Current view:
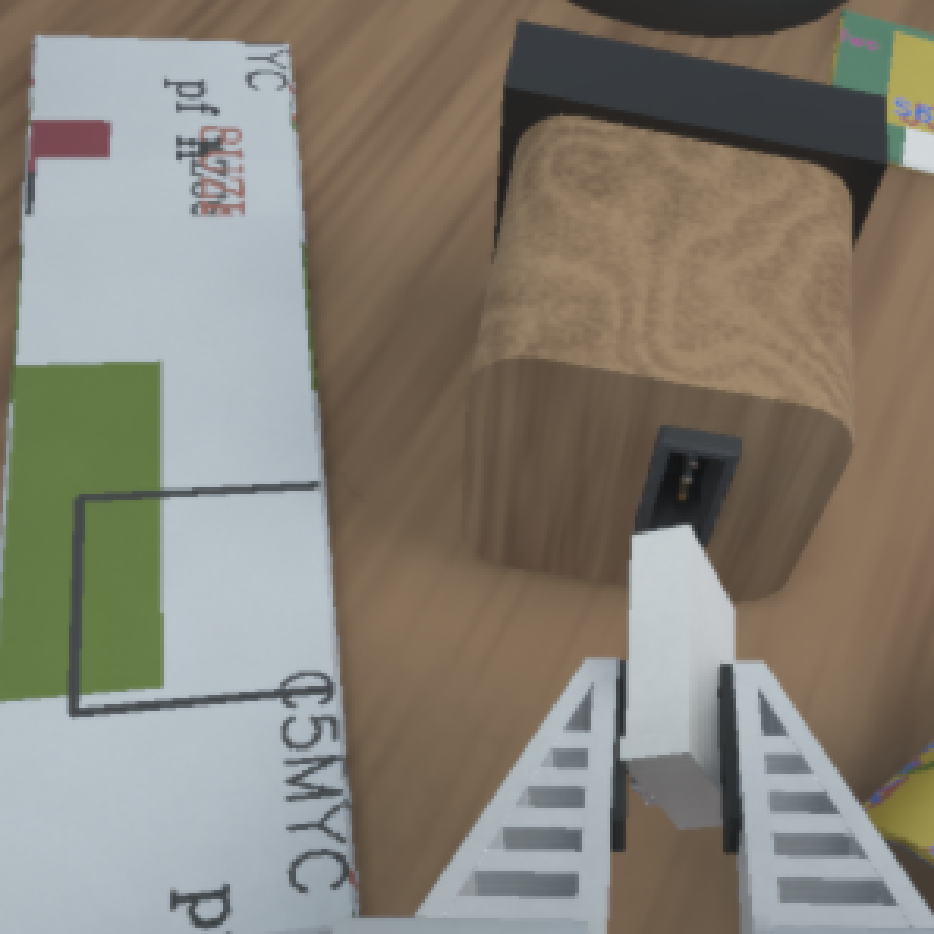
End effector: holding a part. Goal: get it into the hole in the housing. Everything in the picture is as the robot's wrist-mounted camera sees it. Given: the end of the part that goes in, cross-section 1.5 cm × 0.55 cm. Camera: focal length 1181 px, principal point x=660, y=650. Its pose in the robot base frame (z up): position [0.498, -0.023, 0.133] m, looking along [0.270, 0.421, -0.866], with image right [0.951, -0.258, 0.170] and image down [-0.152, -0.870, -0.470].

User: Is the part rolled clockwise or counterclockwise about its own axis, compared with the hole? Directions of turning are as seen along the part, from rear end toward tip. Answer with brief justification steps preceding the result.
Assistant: Across its tip, its midline runs from x=658, y=575 to x=712, y=566
Matched to the hole, that would run from x=657, y=568 to x=713, y=574
So it's rolled about 28° counterclockwise
Final answer: Counterclockwise
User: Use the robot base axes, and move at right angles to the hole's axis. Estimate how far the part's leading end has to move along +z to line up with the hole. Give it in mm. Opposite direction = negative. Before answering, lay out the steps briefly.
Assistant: Move right ≈ -0.7 mm, along [0.93, -0.33, 0.14]
Move farther from the camera ≈ 9.0 mm, along [0.14, -0.05, -0.99]
z: -0.7 × 0.14 + 9.0 × -0.99 = -9.0 mm
Final answer: -9.0
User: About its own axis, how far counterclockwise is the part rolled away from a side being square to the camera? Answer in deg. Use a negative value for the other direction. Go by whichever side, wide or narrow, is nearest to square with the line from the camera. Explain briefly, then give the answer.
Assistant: Across its tip, its midline runs from x=658, y=575 to x=712, y=566
Square to the camera, that would run from x=656, y=571 to x=713, y=571
So it's rolled about 18° counterclockwise
Final answer: 18
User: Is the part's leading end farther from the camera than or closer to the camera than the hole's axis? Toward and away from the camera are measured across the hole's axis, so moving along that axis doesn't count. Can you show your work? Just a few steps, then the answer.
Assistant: Tip at x=685, y=571, hole at x=684, y=499
Gap along the axis ≈ 15.1 mm
Pushed straight in, it lands at x=694, y=447
Its miss has a component of 52.6 px closer to the camera
Scale that way ≈ 5.84 px/mm
Offset = 52.6 / 5.84 = 9.0 mm
Final answer: Closer
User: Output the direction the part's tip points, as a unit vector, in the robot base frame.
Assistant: [0.28, 0.96, -0.01]
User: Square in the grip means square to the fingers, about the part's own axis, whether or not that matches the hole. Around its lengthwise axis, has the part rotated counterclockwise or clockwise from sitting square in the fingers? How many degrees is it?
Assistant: 20° counterclockwise
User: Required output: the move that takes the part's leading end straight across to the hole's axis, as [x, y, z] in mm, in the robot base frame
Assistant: [0.6, -0.2, -9.0]
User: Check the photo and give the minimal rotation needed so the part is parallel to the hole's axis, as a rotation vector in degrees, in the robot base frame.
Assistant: [1, 0, -3]
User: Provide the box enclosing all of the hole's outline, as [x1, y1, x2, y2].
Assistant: [645, 451, 727, 543]
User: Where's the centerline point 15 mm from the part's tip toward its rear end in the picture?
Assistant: x=684, y=710
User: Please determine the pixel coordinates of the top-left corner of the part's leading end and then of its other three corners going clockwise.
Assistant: x=632, y=533, x=689, y=522, x=733, y=605, x=681, y=614
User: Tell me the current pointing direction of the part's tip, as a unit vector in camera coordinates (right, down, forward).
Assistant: [0.01, -0.87, 0.49]
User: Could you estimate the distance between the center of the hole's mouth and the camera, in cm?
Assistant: 13.0 cm
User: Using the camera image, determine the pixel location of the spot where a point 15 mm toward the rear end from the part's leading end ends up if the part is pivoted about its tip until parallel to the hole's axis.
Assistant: x=674, y=710
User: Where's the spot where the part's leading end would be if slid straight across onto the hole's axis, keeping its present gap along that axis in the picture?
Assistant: x=674, y=618
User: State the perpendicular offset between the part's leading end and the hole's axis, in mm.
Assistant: 9.0
